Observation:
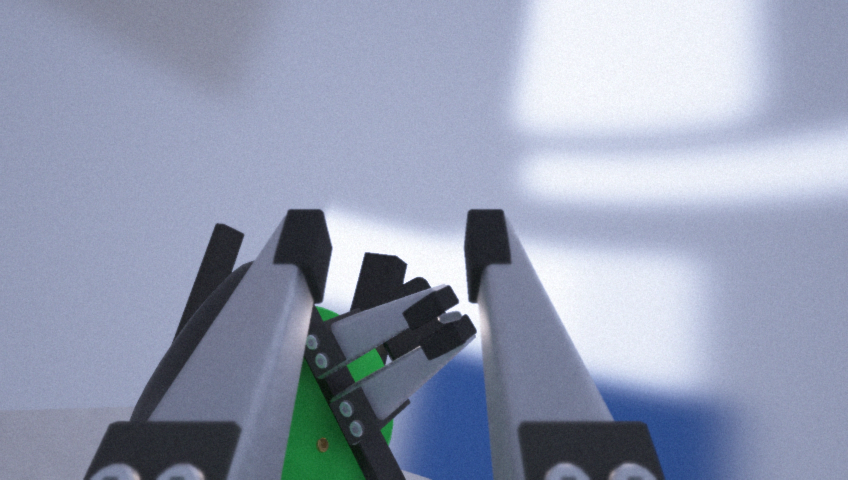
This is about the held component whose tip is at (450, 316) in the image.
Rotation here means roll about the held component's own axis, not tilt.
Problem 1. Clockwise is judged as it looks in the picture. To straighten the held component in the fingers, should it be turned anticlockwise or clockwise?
anticlockwise
